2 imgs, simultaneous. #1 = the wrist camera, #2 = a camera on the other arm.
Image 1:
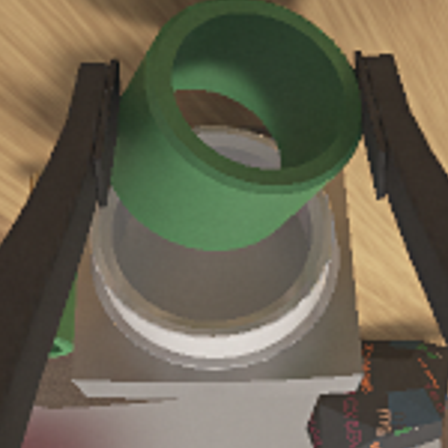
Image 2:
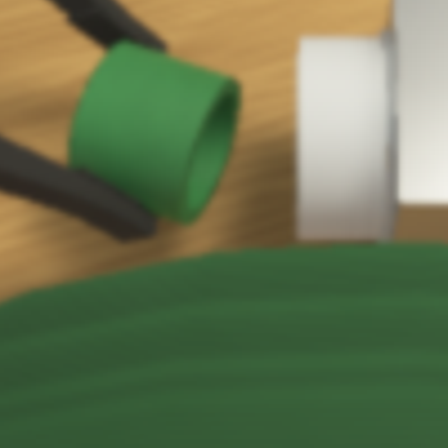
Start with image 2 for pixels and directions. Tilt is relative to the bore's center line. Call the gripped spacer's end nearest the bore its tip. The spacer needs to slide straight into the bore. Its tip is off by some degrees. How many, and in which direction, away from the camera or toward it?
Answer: 10 degrees, toward the camera.

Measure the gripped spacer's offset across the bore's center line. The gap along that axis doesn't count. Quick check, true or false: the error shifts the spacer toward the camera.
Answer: False

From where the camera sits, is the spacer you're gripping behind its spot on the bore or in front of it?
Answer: Behind

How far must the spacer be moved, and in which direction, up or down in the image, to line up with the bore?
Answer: 3.2 mm up

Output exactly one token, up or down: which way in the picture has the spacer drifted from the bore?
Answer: down

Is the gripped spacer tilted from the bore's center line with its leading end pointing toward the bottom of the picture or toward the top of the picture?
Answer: down

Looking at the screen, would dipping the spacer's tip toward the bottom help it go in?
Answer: No
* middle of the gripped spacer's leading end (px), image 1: (204, 157)
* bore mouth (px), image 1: (211, 227)
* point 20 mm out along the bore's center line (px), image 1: (206, 189)
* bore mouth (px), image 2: (298, 138)
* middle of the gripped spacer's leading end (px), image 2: (212, 152)
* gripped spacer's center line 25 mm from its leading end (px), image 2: (109, 117)
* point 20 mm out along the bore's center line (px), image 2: (205, 137)
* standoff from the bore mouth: 18.9 mm
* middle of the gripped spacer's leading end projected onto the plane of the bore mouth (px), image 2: (298, 153)
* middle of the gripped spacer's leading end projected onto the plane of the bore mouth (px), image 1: (208, 196)
